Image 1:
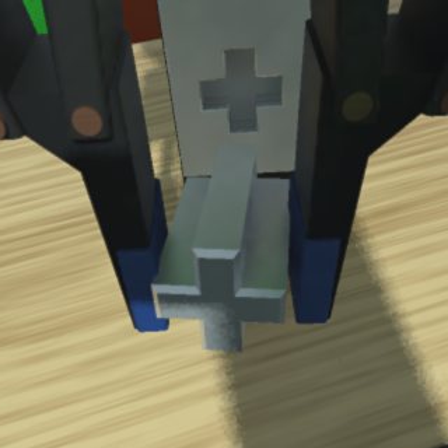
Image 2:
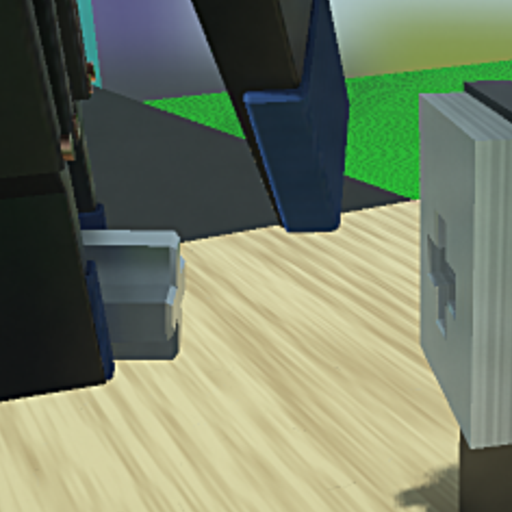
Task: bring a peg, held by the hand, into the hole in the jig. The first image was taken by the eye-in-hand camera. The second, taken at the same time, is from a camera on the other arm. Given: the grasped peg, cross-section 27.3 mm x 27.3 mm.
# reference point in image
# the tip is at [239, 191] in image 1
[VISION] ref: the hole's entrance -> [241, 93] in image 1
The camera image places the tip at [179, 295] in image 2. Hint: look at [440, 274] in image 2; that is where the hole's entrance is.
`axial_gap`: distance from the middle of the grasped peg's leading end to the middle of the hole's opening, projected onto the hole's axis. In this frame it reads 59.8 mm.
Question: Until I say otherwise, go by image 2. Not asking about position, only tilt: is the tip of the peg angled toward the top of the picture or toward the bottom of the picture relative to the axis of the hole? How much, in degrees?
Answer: Down, 5 degrees
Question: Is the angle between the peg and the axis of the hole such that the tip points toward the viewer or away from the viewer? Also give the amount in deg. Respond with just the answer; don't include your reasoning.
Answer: Toward, 3 degrees
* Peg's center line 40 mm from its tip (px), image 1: [222, 285]
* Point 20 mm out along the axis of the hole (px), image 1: [240, 121]
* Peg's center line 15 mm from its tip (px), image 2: [108, 295]
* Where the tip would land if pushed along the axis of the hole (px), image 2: [440, 274]
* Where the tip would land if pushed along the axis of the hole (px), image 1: [241, 93]
